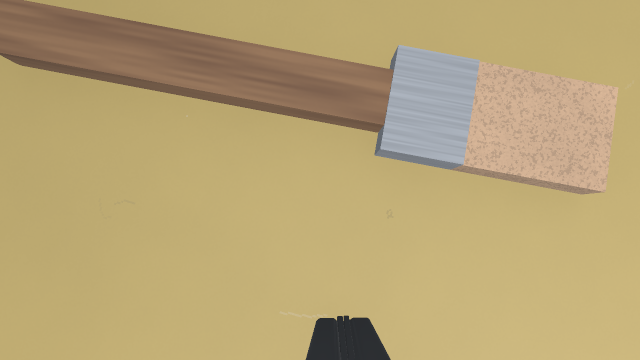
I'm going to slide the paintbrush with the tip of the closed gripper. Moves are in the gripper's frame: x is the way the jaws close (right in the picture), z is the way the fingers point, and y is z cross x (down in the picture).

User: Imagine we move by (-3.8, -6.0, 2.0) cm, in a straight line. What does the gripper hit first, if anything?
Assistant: Nothing

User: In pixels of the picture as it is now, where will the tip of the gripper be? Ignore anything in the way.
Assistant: (218, 126)
